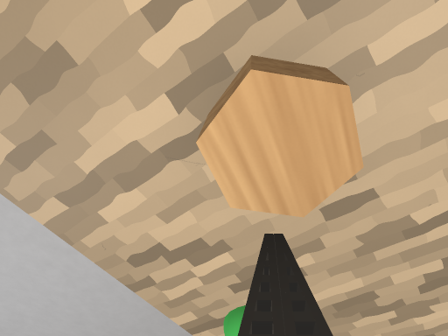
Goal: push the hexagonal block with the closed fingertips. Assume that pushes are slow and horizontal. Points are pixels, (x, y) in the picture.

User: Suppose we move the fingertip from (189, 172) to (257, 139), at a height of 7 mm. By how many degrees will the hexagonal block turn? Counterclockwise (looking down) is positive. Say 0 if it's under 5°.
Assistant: 0
